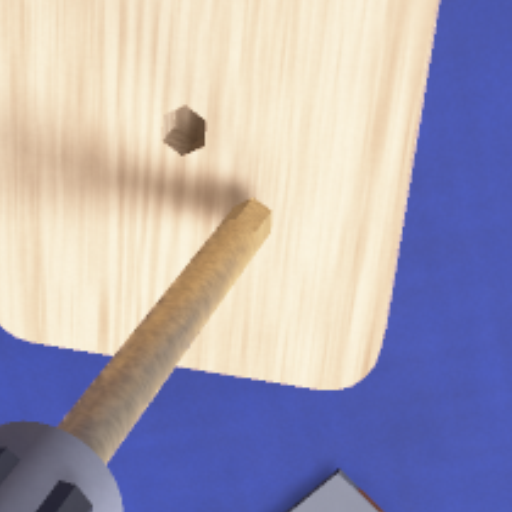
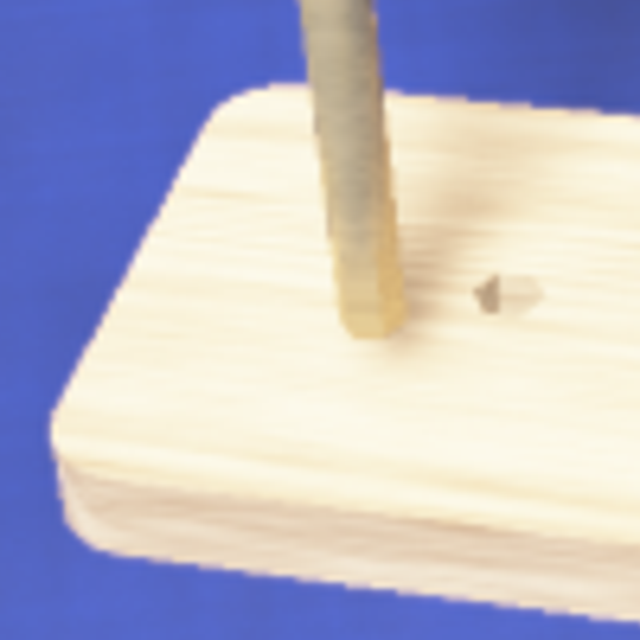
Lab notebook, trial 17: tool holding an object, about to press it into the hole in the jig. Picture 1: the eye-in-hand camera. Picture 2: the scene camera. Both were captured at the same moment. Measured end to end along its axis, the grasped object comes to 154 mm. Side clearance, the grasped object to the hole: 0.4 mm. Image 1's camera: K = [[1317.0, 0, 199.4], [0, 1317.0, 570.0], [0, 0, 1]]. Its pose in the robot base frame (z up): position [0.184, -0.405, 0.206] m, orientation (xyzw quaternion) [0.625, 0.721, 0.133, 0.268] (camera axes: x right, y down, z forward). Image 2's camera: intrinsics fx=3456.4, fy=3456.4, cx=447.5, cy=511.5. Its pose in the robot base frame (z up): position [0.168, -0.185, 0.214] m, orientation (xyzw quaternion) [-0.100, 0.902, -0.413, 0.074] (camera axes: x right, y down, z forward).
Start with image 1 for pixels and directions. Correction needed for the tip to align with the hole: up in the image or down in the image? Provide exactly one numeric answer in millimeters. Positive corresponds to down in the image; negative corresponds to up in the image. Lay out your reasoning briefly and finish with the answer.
Tip at [253, 218], hole at [183, 130]
Gap along the axis ≈ 4.5 mm
Pushed straight in, it lands at [258, 209]
Its miss has a component of 73.6 px down in the image
Scale that way ≈ 6.62 px/mm
Offset = 73.6 / 6.62 = 11.1 mm
Answer: -11.1
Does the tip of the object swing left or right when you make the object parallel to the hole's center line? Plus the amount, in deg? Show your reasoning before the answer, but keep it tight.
Tip at [253, 218]
50 mm back along its center line: [145, 361]
If it were straight, that would be at [175, 346]
The difference has a component of 31.0 px left
At about 8.11 px/mm, that's 31.0 / 8.11 = 3.8 mm
Its back end leans asin(3.8 / 50) = 4° that way, so its tip points right
Answer: Left, 4°
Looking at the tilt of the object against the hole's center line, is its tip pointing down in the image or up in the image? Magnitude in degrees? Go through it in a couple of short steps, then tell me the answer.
Tip at [253, 218]
50 mm back along its center line: [145, 361]
If it were straight, that would be at [175, 346]
The difference has a component of 17.8 px down in the image
At about 7.75 px/mm, that's 17.8 / 7.75 = 2.3 mm
Its back end leans asin(2.3 / 50) = 3° that way, so its tip points up in the image
Answer: Up, 3°
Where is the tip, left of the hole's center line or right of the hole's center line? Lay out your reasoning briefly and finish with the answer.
Tip at [253, 218], hole at [183, 130]
Gap along the axis ≈ 4.5 mm
Pushed straight in, it lands at [258, 209]
Its miss has a component of 75.7 px right
Scale that way ≈ 6.46 px/mm
Offset = 75.7 / 6.46 = 11.7 mm
Answer: Right
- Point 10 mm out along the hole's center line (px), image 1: [167, 148]
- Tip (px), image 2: [373, 323]
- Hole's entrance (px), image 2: [509, 294]
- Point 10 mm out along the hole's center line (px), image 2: [504, 211]
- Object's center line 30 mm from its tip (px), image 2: [341, 45]
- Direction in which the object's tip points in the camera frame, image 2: [0.08, 0.81, 0.58]
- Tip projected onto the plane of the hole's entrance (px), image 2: [376, 360]
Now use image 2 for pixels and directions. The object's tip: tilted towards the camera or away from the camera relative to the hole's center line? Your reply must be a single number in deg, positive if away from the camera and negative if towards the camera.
-5
